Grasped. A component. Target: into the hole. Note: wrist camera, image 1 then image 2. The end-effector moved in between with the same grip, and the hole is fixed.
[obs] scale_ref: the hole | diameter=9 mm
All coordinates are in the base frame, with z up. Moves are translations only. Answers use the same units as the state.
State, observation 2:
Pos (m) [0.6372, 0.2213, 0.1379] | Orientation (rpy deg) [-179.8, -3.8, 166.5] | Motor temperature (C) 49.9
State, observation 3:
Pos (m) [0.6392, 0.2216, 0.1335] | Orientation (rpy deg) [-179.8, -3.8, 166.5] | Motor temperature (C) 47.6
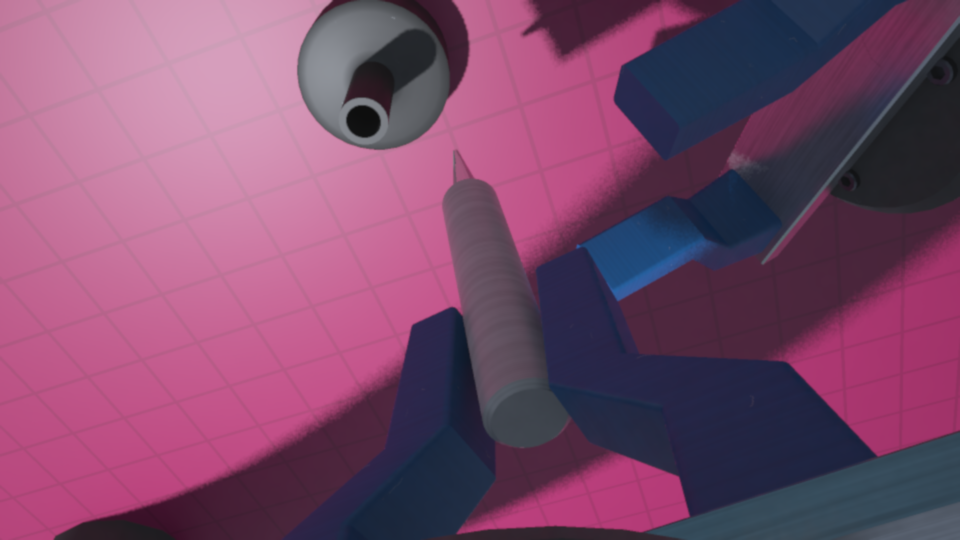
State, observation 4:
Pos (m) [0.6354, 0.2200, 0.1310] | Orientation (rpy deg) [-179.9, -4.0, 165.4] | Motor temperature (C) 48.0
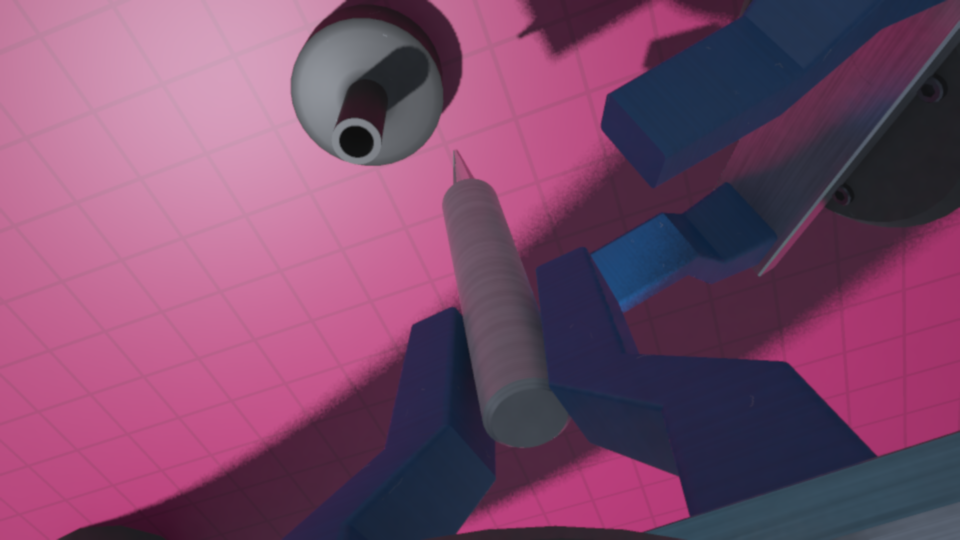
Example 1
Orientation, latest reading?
[-179.9, -4.0, 165.4]

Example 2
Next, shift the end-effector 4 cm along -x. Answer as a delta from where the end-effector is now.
[-0.0400, 0.0000, 0.0000]
